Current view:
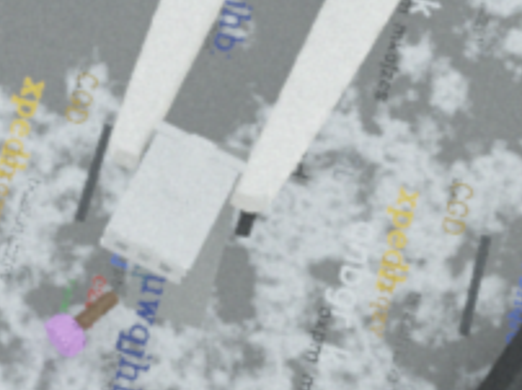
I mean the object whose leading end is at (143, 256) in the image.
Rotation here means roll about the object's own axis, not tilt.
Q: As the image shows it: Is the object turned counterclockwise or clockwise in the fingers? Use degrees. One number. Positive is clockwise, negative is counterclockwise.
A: 10

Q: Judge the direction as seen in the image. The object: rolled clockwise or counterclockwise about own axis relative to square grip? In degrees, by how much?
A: clockwise, 10°
